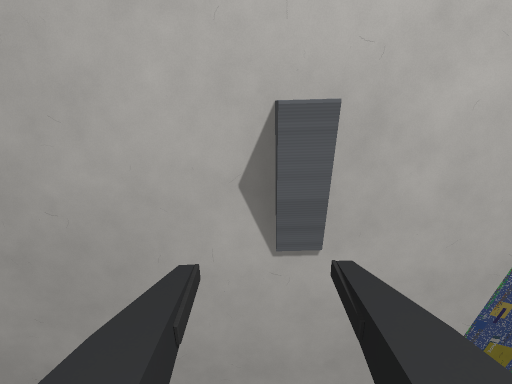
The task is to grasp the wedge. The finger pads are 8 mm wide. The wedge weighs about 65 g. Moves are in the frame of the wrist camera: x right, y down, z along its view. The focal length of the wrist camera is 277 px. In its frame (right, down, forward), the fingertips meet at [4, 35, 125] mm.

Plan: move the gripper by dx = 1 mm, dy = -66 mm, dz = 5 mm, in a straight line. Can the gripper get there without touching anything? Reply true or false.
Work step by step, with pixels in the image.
Path of the gripper's tip: [265, 269] to [266, 126]
Height above the table: 96 mm to 70 mm
Nothing is in the way.
Answer: true

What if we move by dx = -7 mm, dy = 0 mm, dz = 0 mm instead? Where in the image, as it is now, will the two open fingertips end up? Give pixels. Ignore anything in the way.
[183, 271] and [314, 267]

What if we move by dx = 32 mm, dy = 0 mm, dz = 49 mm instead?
[267, 248] and [361, 246]

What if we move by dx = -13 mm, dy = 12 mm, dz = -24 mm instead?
[152, 323] and [313, 319]

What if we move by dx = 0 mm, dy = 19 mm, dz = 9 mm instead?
[204, 305] and [326, 302]
